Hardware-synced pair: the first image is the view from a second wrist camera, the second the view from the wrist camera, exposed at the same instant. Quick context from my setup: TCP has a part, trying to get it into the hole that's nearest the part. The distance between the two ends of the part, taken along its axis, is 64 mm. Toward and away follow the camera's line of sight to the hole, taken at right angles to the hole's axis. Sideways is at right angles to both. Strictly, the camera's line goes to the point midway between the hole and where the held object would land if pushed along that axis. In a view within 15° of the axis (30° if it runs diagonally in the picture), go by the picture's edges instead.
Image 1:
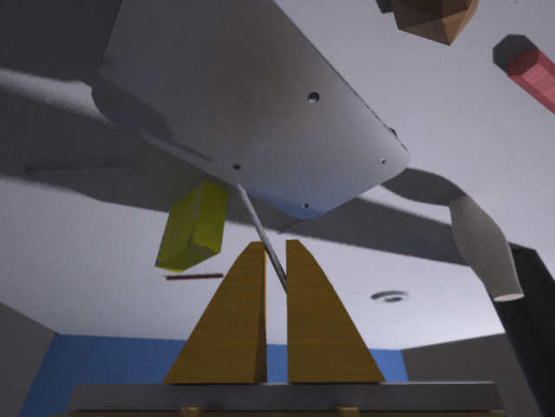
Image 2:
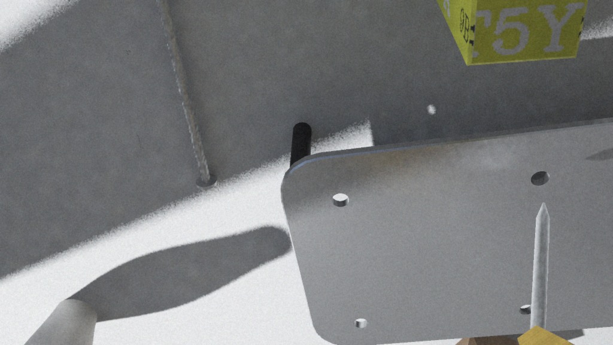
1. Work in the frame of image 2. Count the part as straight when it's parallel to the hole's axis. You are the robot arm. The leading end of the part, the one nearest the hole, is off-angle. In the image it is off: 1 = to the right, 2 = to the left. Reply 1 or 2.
1
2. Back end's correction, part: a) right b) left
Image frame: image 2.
a
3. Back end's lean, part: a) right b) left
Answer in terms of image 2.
b
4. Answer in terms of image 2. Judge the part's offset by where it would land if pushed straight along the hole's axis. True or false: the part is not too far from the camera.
True
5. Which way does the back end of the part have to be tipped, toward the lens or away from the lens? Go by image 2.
Toward the lens
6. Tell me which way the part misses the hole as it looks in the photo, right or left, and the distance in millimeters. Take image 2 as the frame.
Left, 2 millimeters
